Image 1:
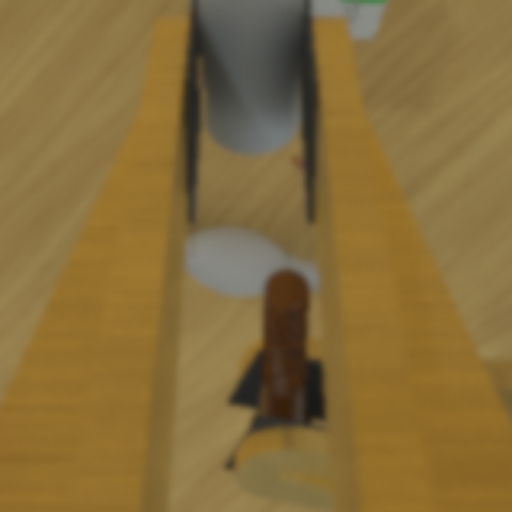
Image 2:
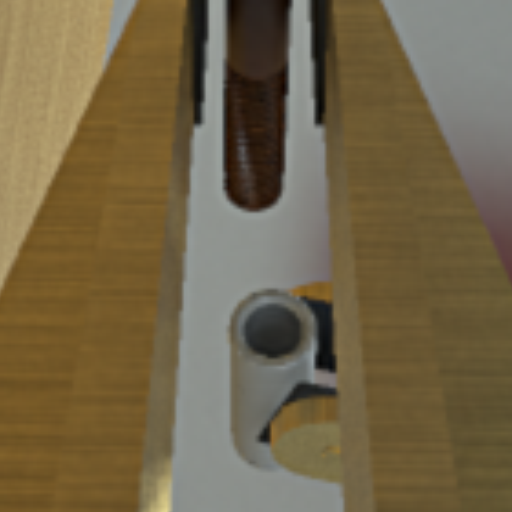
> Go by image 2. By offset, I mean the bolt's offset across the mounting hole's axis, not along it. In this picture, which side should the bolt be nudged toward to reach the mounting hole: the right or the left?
It should be nudged toward the right.
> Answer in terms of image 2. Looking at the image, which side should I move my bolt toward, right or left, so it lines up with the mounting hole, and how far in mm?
Right, 3.0 mm
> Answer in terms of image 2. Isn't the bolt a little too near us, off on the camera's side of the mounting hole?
Yes
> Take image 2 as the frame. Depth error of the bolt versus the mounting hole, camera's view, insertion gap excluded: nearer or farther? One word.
nearer
